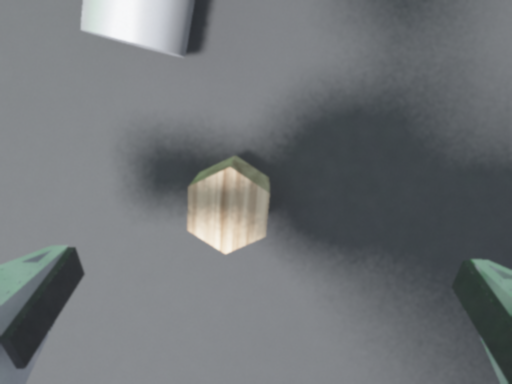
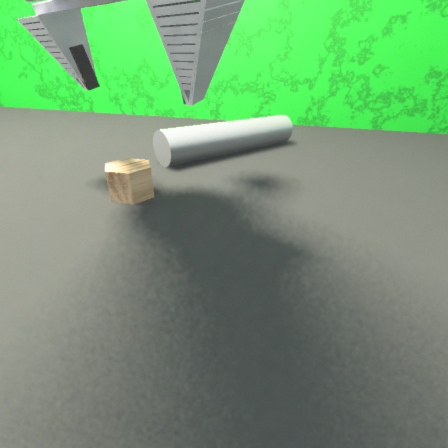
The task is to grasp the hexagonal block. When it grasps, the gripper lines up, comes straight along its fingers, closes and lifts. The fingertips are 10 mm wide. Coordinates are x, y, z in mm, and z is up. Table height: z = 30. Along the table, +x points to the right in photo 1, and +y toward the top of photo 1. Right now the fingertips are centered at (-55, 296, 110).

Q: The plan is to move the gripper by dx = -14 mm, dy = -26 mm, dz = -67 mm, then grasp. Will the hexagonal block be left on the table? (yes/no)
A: yes

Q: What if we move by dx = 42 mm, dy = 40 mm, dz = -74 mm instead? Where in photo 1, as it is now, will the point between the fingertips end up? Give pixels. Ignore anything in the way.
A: (360, 105)

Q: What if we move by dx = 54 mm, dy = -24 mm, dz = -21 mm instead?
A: (418, 299)
